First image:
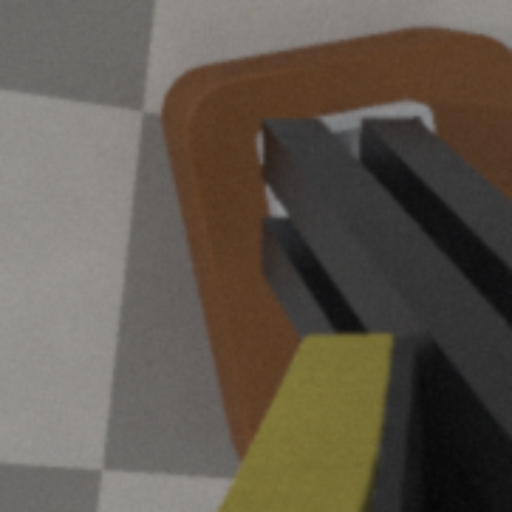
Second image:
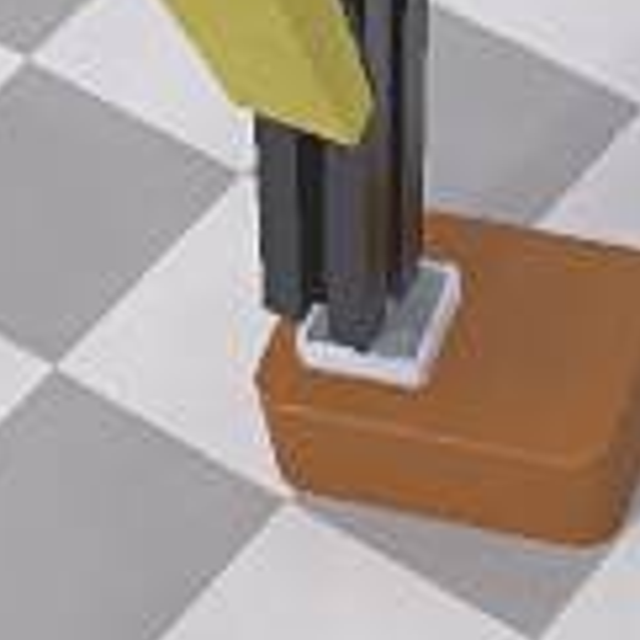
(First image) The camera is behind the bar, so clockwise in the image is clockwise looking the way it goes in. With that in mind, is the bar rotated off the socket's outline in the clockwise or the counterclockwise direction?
It's rotated off in the clockwise direction.

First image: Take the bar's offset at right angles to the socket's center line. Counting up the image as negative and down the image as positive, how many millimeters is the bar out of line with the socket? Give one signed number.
-3 mm

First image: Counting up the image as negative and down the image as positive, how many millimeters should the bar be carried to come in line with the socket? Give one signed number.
+3 mm

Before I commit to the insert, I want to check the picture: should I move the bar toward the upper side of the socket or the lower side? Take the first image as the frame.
Move it toward the lower side in the picture.

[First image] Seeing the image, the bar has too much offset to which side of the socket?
The left

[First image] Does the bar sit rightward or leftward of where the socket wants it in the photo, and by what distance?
Leftward, 5 mm

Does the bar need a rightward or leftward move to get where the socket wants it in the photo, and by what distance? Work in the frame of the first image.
Rightward, 5 mm

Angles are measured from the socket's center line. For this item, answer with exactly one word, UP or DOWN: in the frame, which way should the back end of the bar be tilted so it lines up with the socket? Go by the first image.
UP

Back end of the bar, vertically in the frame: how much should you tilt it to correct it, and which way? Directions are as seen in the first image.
9°, up

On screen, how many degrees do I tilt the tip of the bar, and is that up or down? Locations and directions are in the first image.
9°, down
